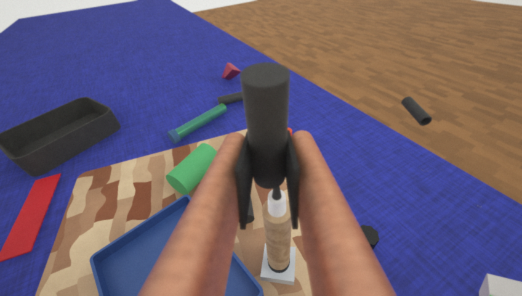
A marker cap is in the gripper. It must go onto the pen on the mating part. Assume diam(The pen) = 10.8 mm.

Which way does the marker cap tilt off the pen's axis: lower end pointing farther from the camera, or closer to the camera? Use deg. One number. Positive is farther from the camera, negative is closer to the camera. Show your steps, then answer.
Lower end at [269, 175]
50 mm back along its center line: [265, 84]
If it were straight, that would be at [263, 80]
The difference has a component of 4.1 px closer to the camera
At about 1.39 px/mm, that's 4.1 / 1.39 = 2.9 mm
Its top leans asin(2.9 / 50) = 3° that way, so its lower end points farther from the camera
=> 3
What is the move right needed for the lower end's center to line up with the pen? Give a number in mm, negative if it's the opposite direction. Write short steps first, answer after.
Lower end at [269, 175], pen at [276, 186]
Gap along the axis ≈ 9.2 mm
Pushed straight on, it lands at [270, 187]
Its miss has a component of 6.4 px left
Scale that way ≈ 1.92 px/mm
Offset = 6.4 / 1.92 = 3.3 mm
=> 3.3
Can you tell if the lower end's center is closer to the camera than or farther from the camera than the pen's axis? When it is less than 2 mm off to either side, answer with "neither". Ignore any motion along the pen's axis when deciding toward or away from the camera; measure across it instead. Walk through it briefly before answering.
Lower end at [269, 175], pen at [276, 186]
Gap along the axis ≈ 9.2 mm
Pushed straight on, it lands at [270, 187]
Its miss has a component of 0.3 px closer to the camera
Scale that way ≈ 1.56 px/mm
Offset = 0.3 / 1.56 = 0.2 mm
=> neither
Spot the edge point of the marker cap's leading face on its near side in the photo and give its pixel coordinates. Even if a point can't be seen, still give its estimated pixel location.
[269, 189]
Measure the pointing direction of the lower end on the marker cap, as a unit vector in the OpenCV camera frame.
[0.05, 0.69, 0.72]
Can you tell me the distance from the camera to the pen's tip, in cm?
11.7 cm
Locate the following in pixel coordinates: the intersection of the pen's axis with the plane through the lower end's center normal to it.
[276, 175]
